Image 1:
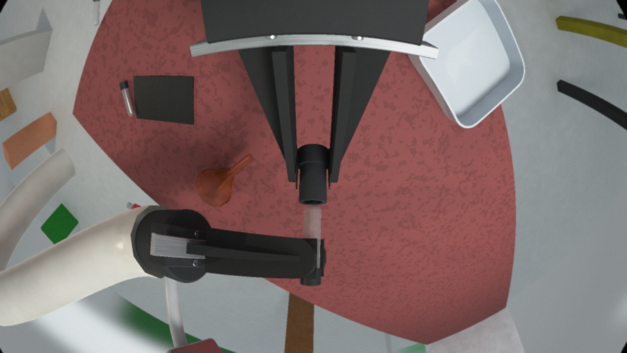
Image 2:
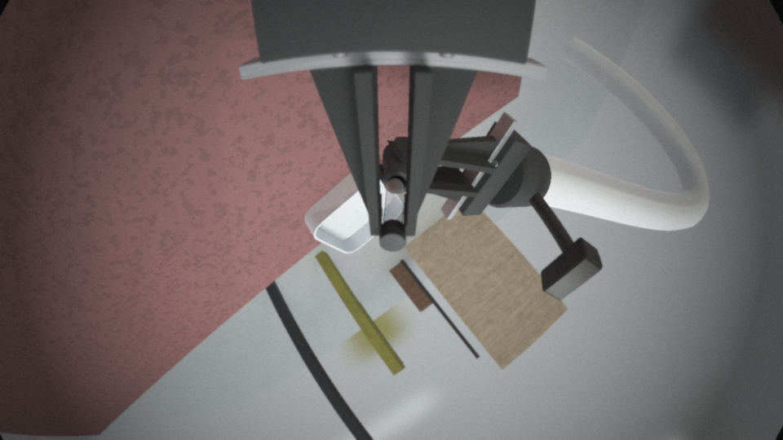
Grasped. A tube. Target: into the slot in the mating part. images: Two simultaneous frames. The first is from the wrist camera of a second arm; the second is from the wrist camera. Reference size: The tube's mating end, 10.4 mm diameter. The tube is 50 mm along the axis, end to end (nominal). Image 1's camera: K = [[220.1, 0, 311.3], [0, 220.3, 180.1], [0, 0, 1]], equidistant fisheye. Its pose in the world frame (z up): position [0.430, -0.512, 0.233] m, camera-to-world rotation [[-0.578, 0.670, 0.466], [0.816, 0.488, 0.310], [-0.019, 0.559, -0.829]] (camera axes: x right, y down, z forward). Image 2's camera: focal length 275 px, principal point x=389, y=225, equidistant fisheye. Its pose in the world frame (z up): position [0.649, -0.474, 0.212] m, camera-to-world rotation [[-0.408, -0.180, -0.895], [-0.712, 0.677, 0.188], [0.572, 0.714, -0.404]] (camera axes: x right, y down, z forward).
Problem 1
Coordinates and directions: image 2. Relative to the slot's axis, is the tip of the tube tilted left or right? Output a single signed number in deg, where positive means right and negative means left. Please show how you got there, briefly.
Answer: Tip at x=394, y=182
50 mm back along its center line: x=392, y=242
If it were straight, that would be at x=395, y=244
The difference has a component of 2.6 px left
At about 2.08 px/mm, that's 2.6 / 2.08 = 1.2 mm
Its rear end leans asin(1.2 / 50) = 1° that way, so its tip points right
Final answer: +1

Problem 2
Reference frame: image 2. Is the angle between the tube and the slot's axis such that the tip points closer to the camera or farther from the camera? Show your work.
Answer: Tip at x=394, y=182
50 mm back along its center line: x=392, y=242
If it were straight, that would be at x=395, y=244
The difference has a component of 1.9 px closer to the camera
At about 1.35 px/mm, that's 1.9 / 1.35 = 1.4 mm
Its rear end leans asin(1.4 / 50) = 2° that way, so its tip points farther from the camera
Final answer: Farther
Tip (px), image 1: x=312, y=203
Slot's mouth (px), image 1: x=312, y=202
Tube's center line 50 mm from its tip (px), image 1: x=310, y=283
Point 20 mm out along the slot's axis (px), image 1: x=312, y=234
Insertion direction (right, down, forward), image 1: [0.01, -0.95, 0.30]
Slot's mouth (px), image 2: x=397, y=183
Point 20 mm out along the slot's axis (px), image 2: x=397, y=204
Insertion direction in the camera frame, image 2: [0.01, -0.71, 0.70]
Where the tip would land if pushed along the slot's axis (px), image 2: x=394, y=182
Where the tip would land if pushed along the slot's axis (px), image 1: x=312, y=202

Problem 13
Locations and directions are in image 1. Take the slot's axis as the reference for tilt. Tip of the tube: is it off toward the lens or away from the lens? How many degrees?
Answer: Toward the lens, 2°

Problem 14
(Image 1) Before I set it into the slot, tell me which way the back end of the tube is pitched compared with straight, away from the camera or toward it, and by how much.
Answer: Away from the camera by 2°
